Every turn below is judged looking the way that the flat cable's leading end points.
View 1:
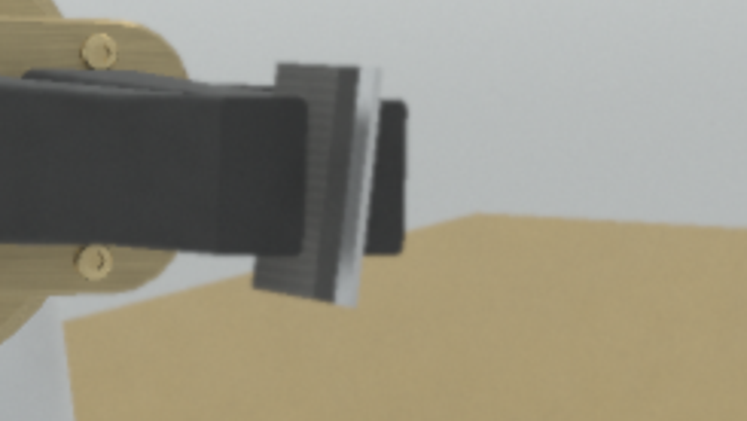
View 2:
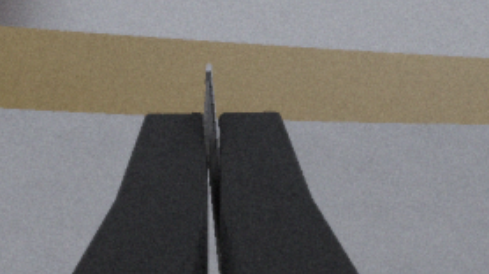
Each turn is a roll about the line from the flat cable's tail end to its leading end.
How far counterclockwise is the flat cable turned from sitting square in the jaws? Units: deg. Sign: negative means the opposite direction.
+5
